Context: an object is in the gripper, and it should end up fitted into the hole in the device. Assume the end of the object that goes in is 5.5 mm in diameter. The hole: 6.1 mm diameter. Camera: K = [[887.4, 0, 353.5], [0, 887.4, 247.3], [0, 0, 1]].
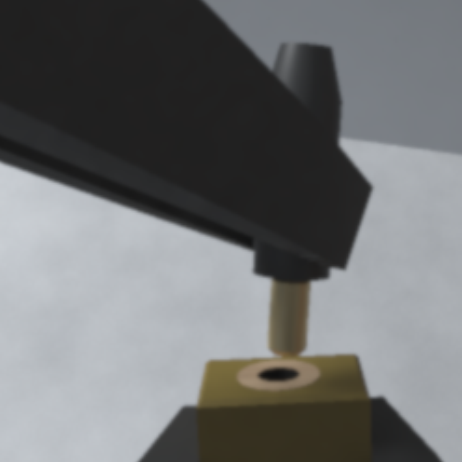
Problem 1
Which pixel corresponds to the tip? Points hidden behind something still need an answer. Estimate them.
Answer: (286, 353)

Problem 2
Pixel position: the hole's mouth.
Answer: (278, 374)

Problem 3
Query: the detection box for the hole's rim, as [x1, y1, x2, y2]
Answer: [257, 367, 299, 382]

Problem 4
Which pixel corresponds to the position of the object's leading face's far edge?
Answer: (286, 350)

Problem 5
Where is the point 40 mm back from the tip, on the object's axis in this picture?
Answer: (305, 58)

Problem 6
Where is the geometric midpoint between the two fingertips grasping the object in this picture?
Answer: (320, 225)

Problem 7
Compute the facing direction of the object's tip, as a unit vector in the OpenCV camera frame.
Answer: [-0.07, 0.99, 0.12]

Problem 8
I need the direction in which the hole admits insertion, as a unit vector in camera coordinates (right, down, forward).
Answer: [0.01, 0.98, 0.22]

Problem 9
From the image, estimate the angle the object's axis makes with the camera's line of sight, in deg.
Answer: 76°

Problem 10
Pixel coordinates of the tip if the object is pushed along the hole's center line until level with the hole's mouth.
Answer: (287, 384)

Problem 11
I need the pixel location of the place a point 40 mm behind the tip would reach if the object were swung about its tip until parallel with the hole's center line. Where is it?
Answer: (276, 56)

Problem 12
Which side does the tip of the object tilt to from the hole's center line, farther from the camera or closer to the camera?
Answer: closer

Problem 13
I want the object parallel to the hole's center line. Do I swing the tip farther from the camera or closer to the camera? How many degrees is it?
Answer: farther, 6°

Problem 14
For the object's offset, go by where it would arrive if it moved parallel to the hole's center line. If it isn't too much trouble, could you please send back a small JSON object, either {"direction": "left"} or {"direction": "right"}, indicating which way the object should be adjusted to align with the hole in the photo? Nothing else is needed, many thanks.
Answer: {"direction": "left"}

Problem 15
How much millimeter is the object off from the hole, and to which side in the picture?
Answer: 1 mm to the right

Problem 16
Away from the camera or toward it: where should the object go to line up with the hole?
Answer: Away from it

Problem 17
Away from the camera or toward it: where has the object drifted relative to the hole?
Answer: Toward it

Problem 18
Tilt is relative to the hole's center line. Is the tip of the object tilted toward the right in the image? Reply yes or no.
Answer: no

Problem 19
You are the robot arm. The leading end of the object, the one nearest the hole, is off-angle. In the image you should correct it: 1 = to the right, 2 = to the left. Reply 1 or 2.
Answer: 1
